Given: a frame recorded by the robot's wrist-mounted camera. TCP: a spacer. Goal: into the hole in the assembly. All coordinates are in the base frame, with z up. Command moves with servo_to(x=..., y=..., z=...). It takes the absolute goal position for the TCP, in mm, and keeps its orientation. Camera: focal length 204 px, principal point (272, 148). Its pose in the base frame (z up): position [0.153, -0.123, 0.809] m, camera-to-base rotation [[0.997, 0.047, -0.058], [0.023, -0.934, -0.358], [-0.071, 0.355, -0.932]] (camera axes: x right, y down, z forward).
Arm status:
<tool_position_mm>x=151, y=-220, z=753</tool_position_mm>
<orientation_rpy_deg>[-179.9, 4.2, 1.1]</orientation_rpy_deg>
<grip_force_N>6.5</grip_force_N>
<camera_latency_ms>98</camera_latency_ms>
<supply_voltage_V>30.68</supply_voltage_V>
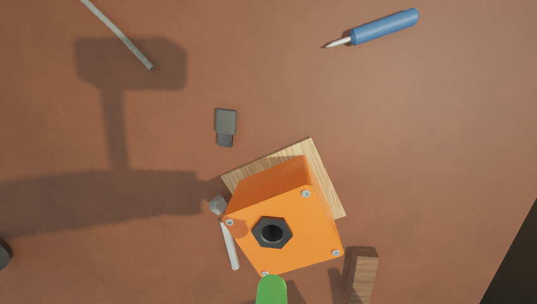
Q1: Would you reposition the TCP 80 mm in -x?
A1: servo_to(x=71, y=-220, z=753)

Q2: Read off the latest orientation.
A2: [-179.9, 4.2, 1.1]
